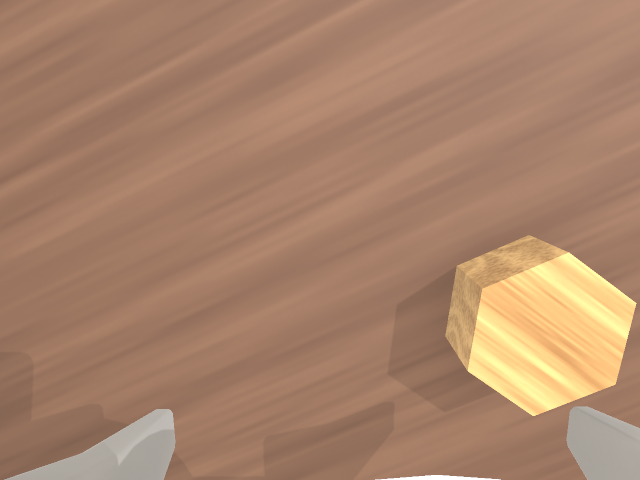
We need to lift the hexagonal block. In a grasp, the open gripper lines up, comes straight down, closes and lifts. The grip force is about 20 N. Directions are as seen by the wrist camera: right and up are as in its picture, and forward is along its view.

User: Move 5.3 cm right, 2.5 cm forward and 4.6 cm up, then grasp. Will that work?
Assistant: No.
